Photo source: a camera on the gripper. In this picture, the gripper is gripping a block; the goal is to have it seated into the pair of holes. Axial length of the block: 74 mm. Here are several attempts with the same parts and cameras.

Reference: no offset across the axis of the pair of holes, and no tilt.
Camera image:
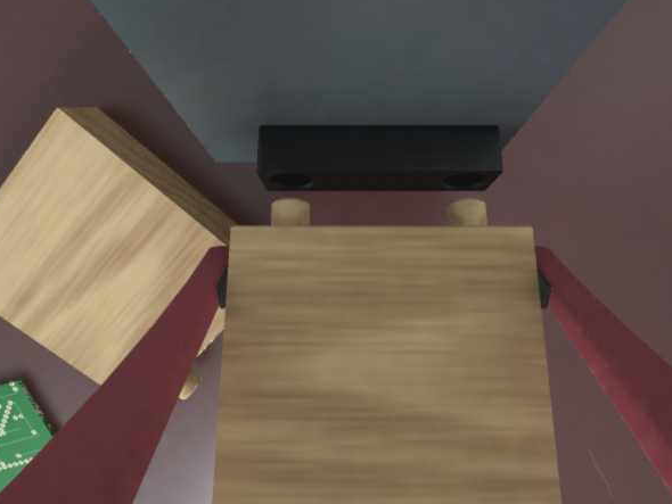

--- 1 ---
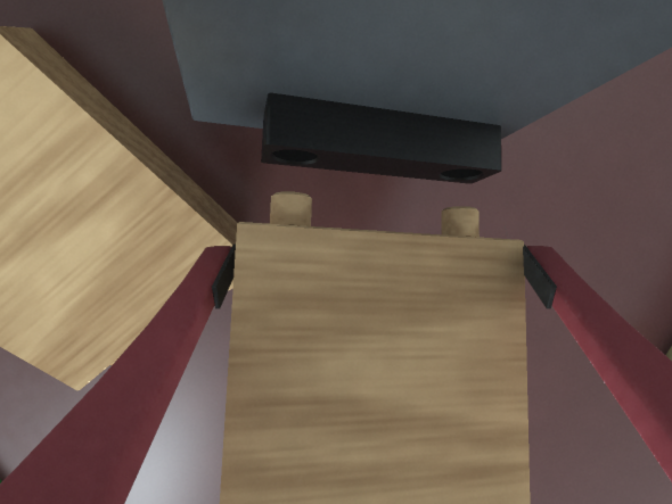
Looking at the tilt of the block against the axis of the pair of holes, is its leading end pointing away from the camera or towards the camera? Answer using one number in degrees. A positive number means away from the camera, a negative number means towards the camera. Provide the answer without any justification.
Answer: 0
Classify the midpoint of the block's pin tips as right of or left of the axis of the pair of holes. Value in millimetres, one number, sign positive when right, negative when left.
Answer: -0.3
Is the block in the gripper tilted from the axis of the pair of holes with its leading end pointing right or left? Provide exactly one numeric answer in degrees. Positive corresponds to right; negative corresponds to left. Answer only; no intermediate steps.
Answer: 0
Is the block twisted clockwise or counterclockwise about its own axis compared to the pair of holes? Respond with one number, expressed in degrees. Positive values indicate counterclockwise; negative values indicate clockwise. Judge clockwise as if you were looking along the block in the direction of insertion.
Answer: 0
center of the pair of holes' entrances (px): [382, 166]

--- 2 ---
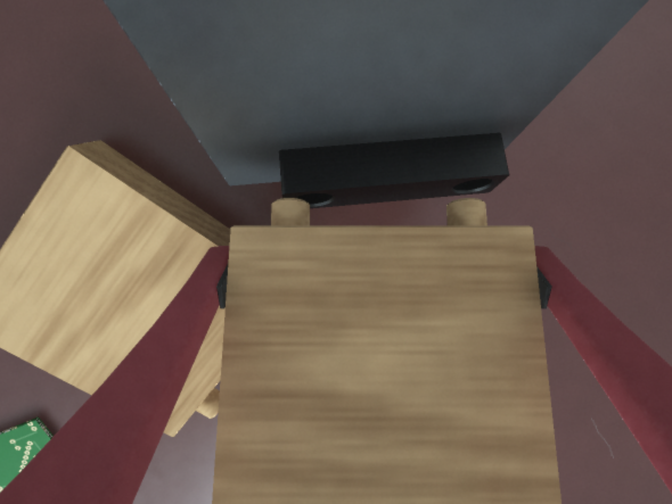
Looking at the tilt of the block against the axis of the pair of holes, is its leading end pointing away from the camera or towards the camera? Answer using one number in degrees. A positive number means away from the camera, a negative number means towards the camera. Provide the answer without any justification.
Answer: 1
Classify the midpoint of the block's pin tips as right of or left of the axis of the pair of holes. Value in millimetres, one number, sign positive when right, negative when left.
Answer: -3.8
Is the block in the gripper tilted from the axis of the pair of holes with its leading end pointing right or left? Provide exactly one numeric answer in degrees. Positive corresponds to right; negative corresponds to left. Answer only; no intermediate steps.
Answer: 6
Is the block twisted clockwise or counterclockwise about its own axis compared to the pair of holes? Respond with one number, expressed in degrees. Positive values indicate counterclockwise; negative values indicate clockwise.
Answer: 3
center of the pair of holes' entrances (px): [394, 193]

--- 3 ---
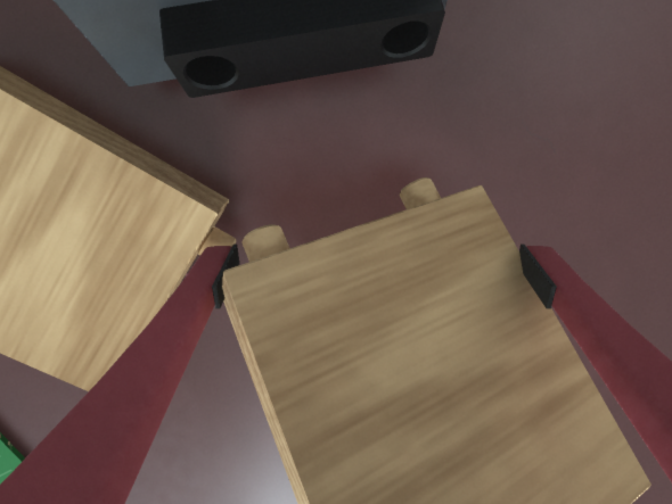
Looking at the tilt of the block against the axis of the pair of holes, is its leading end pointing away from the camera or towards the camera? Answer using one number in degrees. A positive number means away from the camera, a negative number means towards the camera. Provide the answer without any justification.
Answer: 0
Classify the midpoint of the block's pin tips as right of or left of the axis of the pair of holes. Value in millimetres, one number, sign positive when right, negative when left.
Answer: 0.7
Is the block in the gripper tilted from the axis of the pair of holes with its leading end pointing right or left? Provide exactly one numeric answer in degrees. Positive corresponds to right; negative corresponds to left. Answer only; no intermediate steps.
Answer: -13
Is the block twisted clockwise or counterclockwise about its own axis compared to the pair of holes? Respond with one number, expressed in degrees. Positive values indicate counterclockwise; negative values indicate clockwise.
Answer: -18
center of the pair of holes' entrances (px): [309, 56]

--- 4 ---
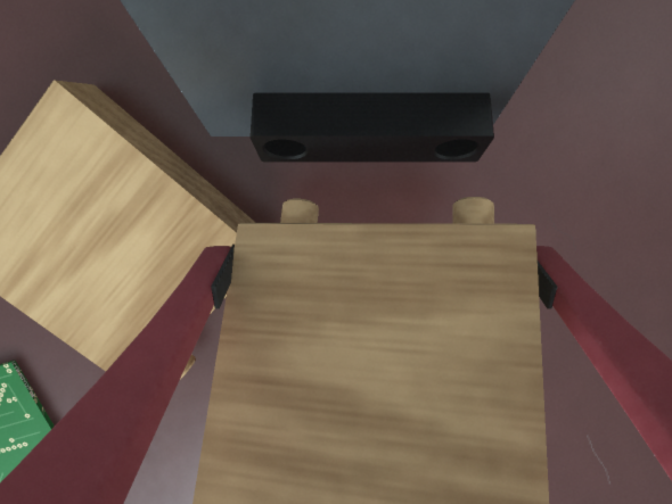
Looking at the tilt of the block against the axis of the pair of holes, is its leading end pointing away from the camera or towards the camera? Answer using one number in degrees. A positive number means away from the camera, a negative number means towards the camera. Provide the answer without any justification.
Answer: 2
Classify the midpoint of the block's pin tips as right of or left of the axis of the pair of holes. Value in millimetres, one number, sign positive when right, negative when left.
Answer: 2.5
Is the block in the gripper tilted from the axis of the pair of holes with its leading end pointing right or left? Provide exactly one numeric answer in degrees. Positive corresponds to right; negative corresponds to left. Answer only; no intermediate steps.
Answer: 4
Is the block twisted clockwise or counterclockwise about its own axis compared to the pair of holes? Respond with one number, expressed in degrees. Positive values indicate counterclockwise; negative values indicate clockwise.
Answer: 13
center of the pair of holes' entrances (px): [370, 149]

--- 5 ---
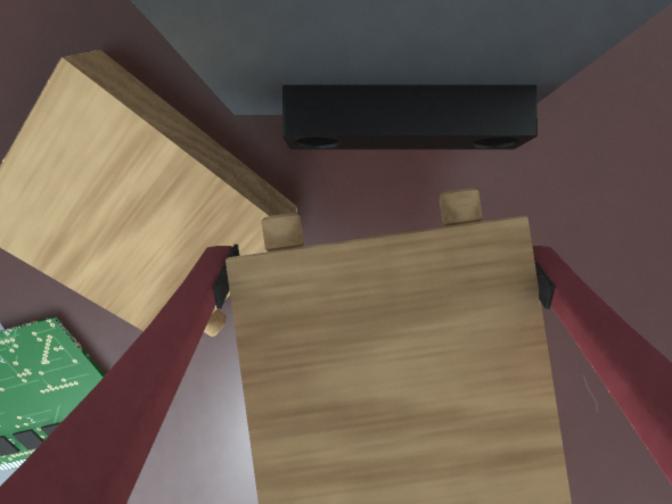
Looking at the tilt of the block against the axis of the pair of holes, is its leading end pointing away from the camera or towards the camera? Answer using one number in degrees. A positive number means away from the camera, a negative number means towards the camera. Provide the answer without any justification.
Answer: -1
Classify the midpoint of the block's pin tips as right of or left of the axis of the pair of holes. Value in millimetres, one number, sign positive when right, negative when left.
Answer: -7.9
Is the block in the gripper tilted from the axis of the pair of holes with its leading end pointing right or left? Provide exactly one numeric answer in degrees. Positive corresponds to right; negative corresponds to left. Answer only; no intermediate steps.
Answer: -8
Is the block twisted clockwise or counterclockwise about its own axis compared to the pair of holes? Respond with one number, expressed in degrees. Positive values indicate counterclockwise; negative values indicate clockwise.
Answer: 0
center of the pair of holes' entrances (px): [405, 143]

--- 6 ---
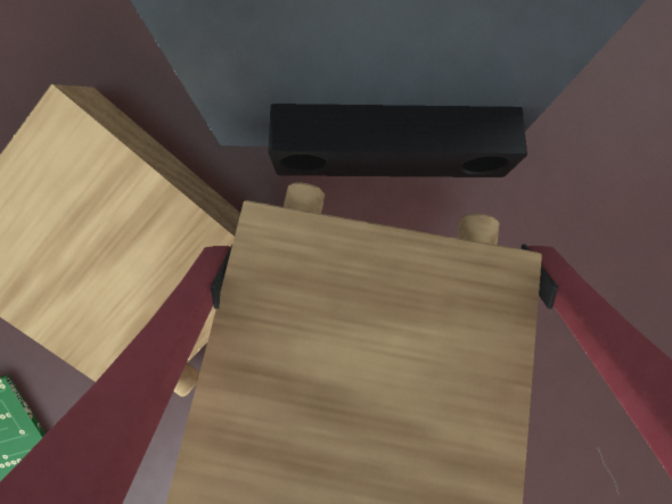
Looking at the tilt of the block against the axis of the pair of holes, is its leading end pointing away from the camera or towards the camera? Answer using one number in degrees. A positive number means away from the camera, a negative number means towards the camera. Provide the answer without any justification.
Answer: 1
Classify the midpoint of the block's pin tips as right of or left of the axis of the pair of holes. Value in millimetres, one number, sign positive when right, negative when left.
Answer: -0.8
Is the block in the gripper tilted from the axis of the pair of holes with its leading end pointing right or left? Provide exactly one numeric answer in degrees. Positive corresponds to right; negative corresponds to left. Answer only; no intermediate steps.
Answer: 10
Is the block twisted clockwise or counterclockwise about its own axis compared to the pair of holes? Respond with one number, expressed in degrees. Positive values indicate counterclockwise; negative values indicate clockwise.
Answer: 1
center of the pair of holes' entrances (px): [394, 165]

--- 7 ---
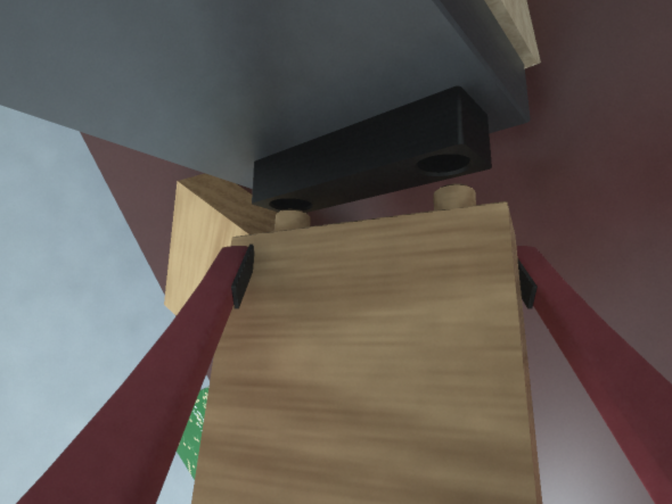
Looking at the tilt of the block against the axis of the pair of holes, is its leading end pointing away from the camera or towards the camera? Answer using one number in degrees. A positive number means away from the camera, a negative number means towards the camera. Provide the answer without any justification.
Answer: 7
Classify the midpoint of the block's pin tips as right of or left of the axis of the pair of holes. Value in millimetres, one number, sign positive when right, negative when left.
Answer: 2.1
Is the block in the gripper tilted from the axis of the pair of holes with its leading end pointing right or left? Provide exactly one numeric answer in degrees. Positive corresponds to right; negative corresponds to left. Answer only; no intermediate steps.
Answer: 2
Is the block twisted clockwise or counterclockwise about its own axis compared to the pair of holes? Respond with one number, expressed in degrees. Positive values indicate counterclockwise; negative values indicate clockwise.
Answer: -14
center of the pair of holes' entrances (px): [357, 188]
